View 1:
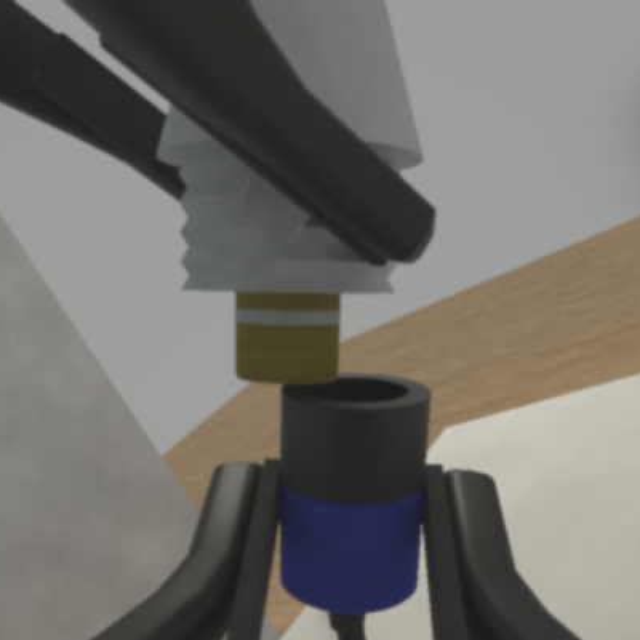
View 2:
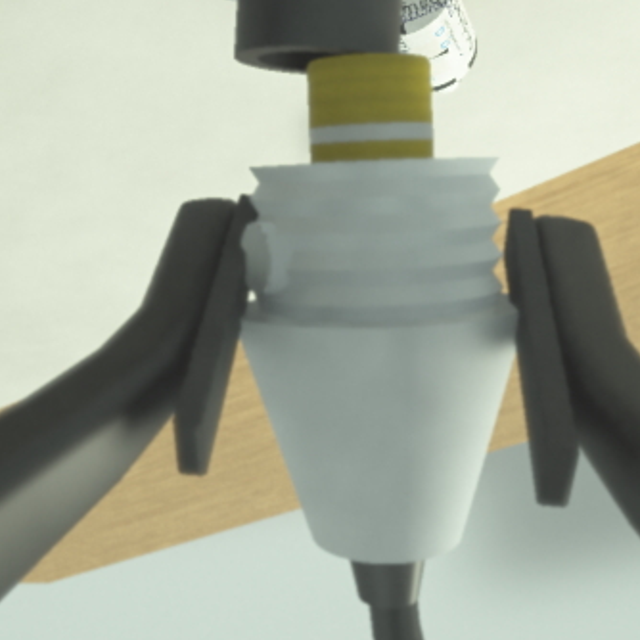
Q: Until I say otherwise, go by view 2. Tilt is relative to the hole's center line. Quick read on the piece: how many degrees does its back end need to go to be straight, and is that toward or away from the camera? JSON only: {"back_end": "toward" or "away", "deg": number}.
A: {"back_end": "toward", "deg": 3}
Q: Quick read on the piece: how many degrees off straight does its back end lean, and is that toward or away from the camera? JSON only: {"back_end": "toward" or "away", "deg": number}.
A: {"back_end": "away", "deg": 3}
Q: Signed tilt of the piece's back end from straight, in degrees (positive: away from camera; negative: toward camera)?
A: +3°
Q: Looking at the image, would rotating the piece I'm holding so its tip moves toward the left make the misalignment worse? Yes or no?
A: Yes
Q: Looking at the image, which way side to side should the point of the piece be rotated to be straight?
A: Right
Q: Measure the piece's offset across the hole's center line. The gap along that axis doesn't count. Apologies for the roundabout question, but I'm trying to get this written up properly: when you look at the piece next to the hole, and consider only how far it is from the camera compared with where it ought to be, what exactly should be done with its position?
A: Move it farther from the camera
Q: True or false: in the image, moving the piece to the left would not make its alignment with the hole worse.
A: True
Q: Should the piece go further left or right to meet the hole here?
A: left
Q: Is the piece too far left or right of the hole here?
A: right
